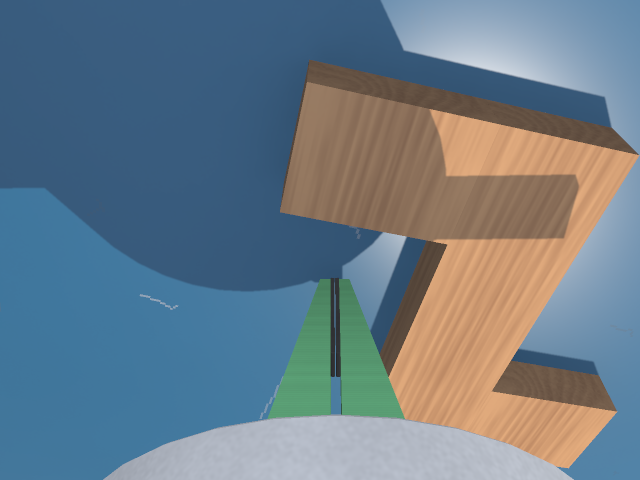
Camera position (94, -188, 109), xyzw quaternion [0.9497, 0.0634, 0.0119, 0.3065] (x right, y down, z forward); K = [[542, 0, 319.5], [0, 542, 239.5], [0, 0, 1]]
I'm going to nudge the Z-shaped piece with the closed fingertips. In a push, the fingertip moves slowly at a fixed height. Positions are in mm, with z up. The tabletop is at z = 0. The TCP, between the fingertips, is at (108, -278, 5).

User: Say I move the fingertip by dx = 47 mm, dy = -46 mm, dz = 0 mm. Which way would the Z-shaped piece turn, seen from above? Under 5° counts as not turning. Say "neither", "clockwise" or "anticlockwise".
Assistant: anticlockwise

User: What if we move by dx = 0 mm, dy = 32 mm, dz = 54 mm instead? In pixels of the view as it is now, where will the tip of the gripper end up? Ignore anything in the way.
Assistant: (370, 373)
